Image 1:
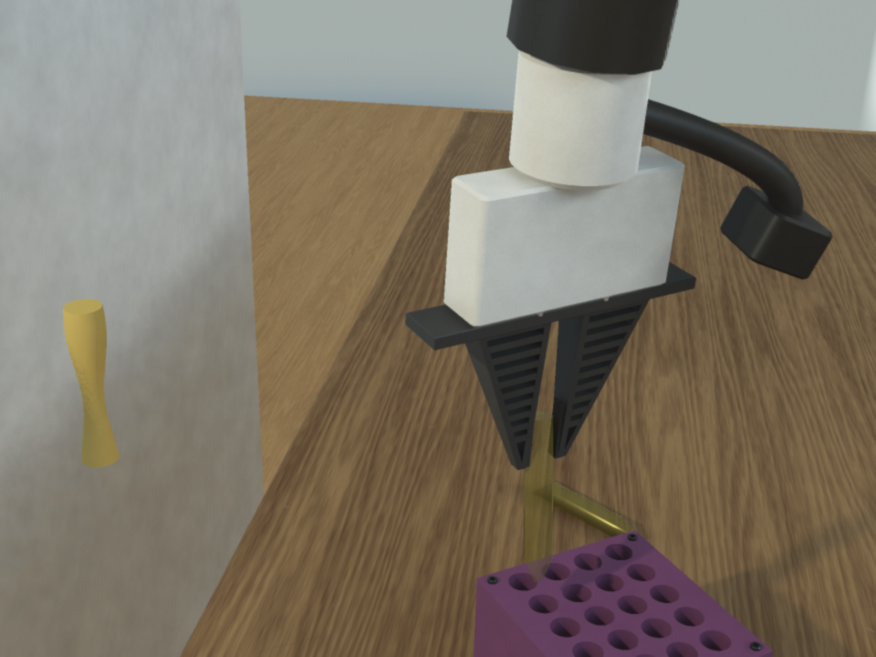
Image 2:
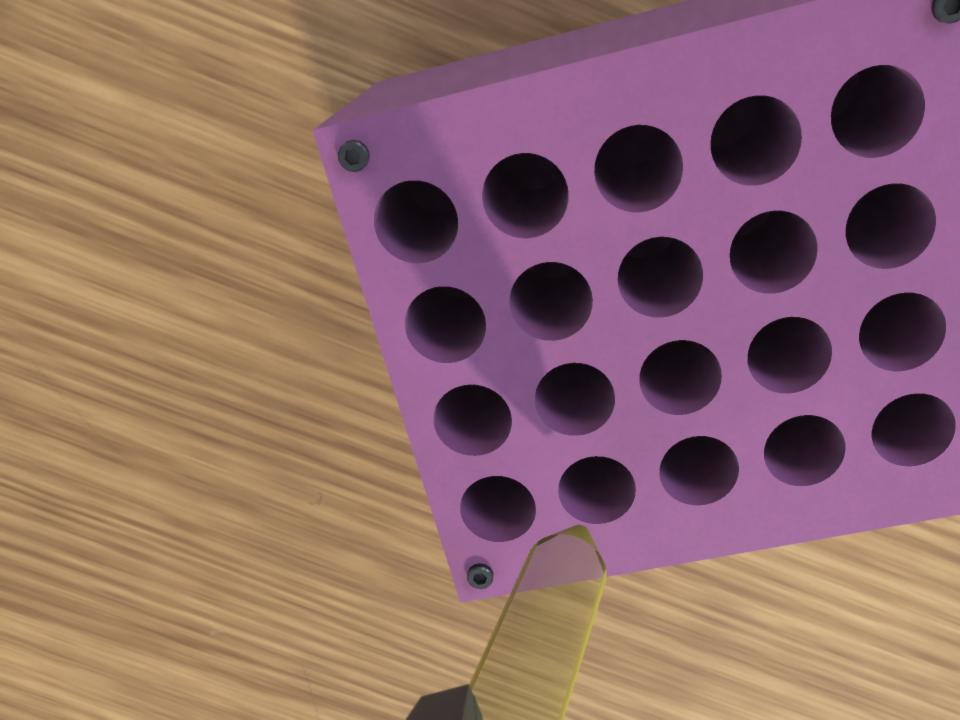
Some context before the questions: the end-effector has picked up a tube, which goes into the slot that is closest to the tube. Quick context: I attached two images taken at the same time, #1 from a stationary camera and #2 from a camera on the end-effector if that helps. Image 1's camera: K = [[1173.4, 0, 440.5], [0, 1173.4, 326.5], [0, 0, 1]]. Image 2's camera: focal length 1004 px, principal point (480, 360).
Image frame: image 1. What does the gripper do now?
Tilt the tube's rear end 4° to the right and 12° toward the viewer, pivoting on its leading end. Move the tube 3.3 mm to the right and 2.2 mm toward the viewer. Then guide it straight in.
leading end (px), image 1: (538, 581)
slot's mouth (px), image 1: (543, 603)
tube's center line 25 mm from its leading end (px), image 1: (538, 530)
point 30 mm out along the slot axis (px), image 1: (547, 550)
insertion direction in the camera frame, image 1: [-0.02, 0.91, 0.42]
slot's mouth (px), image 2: (596, 490)
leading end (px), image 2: (580, 533)
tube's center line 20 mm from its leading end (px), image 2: (555, 597)
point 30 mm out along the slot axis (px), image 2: (604, 586)
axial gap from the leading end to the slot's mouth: 11.0 mm
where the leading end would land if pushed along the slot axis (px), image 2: (578, 501)
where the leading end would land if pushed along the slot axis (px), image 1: (536, 600)

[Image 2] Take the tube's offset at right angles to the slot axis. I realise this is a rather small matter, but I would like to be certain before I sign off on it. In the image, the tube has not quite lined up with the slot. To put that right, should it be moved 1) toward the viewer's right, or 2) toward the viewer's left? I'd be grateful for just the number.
1

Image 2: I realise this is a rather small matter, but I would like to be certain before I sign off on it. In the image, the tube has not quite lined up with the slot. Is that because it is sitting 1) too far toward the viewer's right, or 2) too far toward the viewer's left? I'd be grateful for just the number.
2
